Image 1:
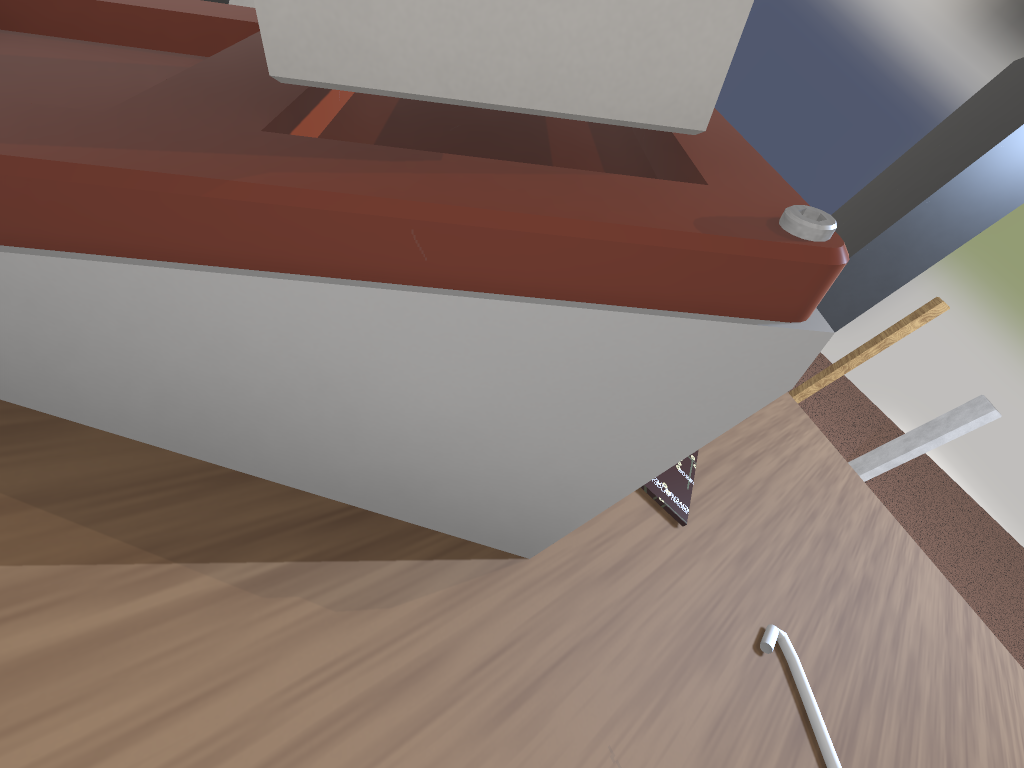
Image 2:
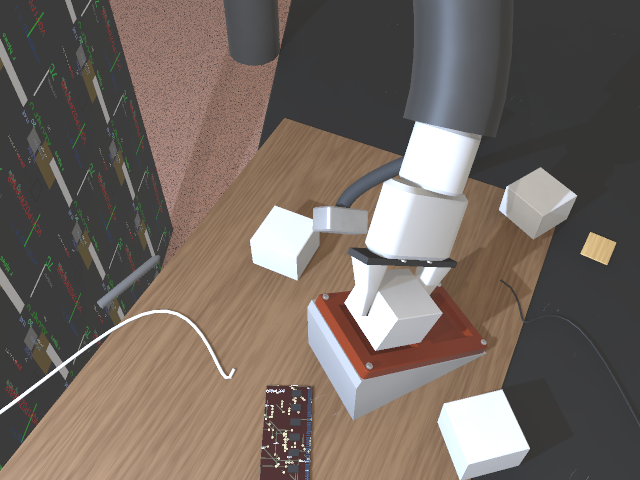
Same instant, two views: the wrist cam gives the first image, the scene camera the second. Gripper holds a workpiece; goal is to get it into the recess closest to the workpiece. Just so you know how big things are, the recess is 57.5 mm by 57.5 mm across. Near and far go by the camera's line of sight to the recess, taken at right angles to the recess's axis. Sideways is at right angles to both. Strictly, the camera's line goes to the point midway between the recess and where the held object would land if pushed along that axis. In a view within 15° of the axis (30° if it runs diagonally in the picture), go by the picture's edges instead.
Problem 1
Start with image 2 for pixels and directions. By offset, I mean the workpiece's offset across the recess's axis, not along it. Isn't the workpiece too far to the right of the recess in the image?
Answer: Yes
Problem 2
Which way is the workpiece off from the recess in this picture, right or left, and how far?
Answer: Right, 1.2 mm
